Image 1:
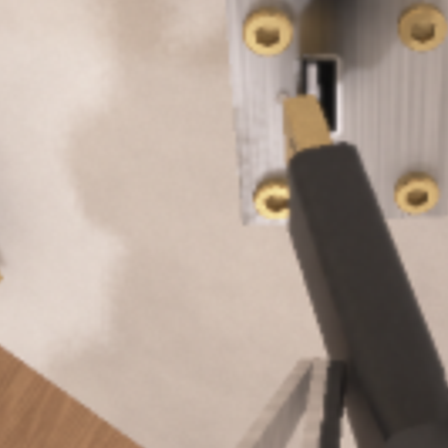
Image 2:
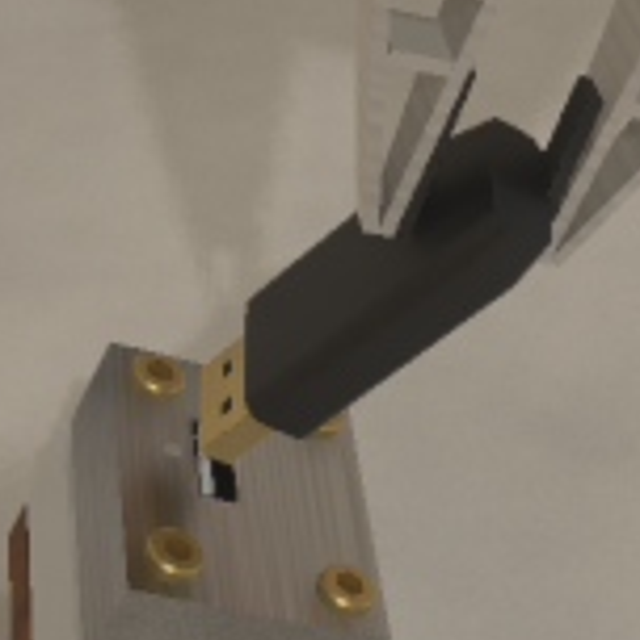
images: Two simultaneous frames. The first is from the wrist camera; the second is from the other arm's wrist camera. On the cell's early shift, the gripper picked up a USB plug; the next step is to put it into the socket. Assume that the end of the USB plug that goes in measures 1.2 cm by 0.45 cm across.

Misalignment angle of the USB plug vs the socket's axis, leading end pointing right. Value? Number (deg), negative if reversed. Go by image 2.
-16
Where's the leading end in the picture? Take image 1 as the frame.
(299, 126)
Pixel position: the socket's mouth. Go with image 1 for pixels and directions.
(319, 96)
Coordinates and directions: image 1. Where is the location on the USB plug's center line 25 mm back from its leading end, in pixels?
(348, 264)
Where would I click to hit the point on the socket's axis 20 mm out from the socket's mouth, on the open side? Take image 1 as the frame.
(324, 178)
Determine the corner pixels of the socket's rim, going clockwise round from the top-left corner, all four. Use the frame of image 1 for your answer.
(300, 59), (336, 58), (337, 132), (303, 133)
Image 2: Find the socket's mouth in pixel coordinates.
(214, 461)
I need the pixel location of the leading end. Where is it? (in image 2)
(213, 416)
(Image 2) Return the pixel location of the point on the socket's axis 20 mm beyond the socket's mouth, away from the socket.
(281, 345)
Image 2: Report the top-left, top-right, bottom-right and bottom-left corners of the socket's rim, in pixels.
(190, 419), (229, 428), (238, 504), (198, 495)
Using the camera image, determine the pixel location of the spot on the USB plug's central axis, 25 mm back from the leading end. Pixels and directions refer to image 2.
(348, 312)
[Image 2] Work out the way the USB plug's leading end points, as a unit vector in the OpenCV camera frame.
[-0.68, 0.44, 0.59]
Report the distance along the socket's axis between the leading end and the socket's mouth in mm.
7.2 mm
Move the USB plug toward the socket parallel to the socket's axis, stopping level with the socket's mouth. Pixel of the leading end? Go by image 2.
(190, 457)
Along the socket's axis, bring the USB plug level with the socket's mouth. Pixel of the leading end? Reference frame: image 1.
(298, 99)
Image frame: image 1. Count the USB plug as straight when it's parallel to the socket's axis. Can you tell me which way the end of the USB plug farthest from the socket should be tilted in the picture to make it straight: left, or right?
Left
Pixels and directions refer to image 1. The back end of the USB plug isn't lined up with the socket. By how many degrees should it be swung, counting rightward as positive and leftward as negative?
-12°
